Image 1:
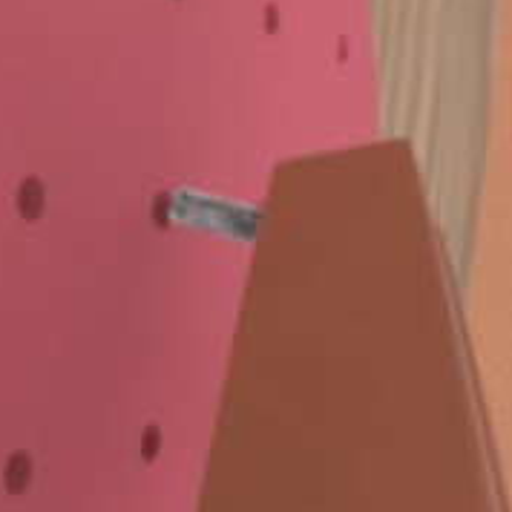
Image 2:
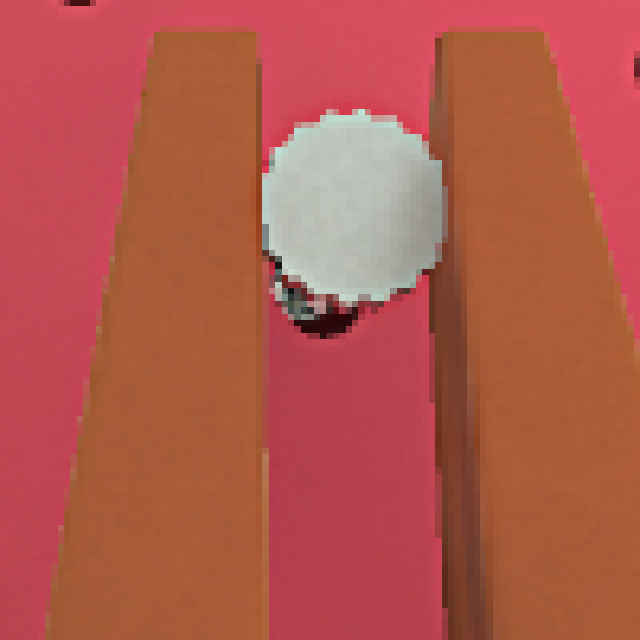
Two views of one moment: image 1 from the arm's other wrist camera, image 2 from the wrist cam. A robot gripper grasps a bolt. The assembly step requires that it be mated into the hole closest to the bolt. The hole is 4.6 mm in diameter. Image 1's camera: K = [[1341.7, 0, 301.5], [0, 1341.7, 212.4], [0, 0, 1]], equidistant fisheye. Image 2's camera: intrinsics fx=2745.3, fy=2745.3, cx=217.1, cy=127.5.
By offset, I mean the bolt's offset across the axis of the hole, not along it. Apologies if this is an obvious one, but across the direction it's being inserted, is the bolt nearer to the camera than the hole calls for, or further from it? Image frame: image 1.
nearer
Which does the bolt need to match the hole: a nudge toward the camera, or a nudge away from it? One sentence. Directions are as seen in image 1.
It needs a nudge away from the camera.
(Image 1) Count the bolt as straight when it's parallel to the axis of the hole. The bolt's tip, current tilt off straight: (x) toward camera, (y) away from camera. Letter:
y
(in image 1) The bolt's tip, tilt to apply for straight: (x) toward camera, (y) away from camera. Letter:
x
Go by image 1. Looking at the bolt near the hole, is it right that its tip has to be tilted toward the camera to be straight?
Yes
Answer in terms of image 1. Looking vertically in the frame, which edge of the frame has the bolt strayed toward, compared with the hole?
The top edge
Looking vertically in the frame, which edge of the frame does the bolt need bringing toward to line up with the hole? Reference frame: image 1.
The bottom edge
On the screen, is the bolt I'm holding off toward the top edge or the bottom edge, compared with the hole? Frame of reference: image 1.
top
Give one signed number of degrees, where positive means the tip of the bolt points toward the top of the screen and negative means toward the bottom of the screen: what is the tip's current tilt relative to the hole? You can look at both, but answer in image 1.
11.0
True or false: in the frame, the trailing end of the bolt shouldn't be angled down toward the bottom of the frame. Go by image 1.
True
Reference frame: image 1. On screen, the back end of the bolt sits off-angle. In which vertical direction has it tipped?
Down
